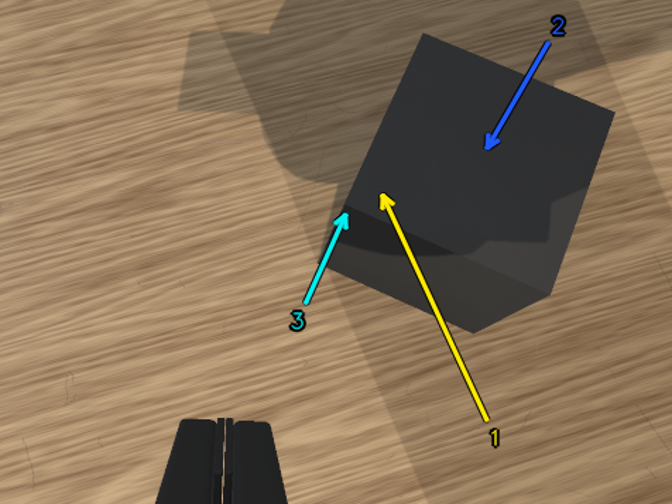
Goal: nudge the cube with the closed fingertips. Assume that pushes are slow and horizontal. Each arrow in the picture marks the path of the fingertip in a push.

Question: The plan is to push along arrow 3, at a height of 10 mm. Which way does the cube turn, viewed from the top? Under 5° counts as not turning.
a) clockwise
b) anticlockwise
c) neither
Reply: a
